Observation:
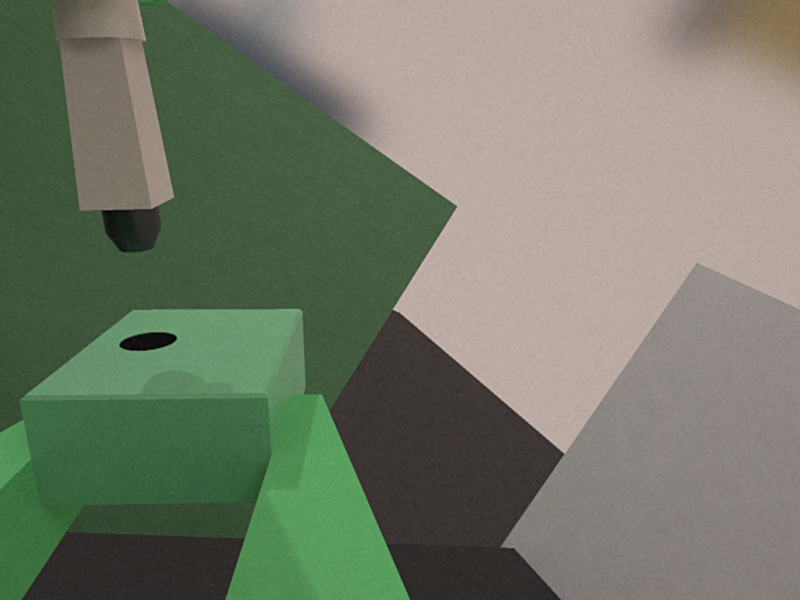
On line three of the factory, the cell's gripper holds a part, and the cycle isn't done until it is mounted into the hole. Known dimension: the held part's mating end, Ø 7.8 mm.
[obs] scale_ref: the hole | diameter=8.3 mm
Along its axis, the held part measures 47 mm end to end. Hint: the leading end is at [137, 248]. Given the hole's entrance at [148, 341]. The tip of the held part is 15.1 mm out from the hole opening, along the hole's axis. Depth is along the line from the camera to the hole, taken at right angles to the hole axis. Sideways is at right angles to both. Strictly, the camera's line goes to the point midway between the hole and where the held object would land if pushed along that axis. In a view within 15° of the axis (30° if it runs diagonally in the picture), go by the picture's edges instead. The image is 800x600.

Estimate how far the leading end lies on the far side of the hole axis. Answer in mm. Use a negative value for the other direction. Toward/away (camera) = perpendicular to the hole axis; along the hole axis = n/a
0
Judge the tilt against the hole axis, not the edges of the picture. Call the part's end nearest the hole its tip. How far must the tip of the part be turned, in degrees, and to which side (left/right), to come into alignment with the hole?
2.3 degrees, left
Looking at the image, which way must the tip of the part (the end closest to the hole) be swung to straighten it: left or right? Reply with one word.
left
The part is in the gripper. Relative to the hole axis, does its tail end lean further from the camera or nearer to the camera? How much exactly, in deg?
Nearer, 1.3°
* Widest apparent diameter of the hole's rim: 57 px
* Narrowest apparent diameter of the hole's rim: 17 px
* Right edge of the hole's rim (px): [176, 337]
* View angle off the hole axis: 70.5°
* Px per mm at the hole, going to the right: 6.9
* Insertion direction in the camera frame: [-0.01, 0.96, 0.29]
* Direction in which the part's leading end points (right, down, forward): [0.02, 0.95, 0.32]
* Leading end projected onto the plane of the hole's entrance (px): [148, 341]
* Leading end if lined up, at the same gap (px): [137, 248]
